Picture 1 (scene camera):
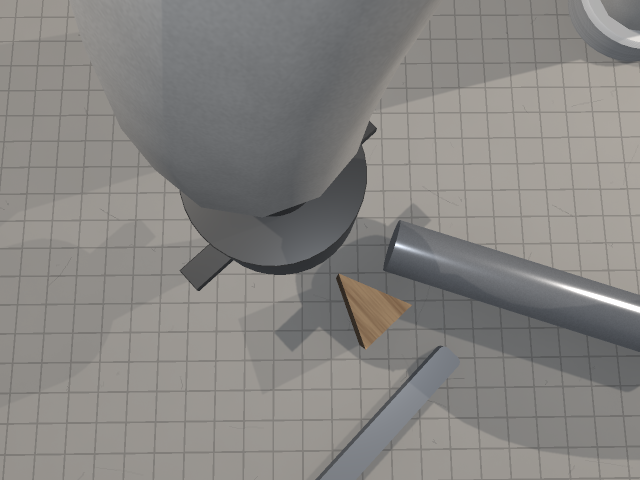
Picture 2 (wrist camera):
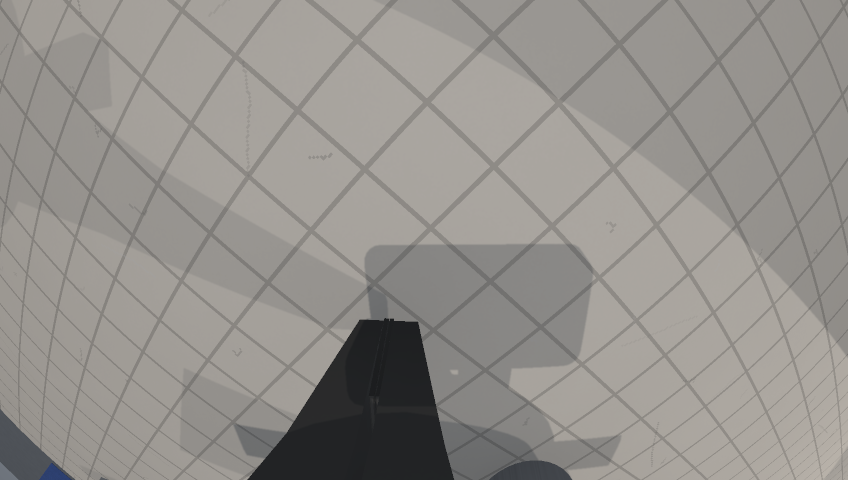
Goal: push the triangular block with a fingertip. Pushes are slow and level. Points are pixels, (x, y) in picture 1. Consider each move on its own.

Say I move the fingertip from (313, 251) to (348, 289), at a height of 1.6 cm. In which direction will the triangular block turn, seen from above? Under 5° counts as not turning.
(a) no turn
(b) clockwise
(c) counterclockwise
a

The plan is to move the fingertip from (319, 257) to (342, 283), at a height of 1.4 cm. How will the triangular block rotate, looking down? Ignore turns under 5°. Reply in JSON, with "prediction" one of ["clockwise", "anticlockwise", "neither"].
{"prediction": "neither"}
